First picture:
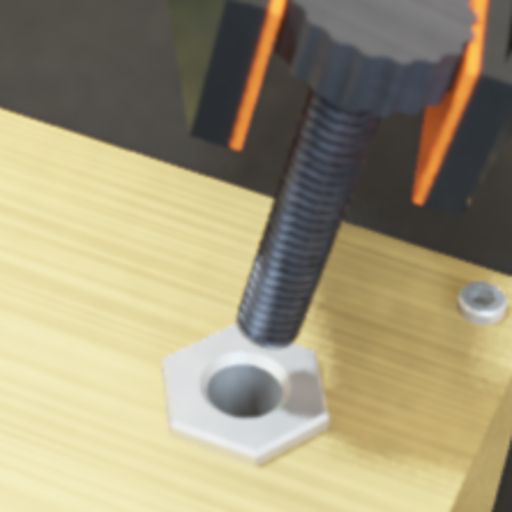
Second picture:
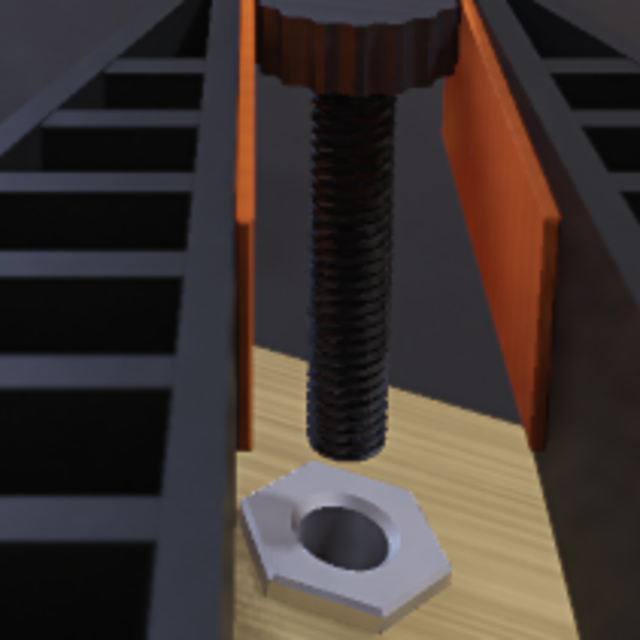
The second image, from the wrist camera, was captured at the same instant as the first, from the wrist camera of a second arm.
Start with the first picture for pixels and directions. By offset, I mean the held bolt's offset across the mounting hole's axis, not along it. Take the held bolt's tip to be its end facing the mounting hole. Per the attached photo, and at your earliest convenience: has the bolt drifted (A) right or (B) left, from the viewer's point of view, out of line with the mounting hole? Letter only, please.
A
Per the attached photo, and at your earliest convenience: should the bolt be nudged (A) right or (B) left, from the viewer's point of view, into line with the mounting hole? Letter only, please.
B
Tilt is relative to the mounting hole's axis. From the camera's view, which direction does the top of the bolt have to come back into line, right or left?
Left
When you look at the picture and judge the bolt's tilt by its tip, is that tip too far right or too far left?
The tip is too far left.
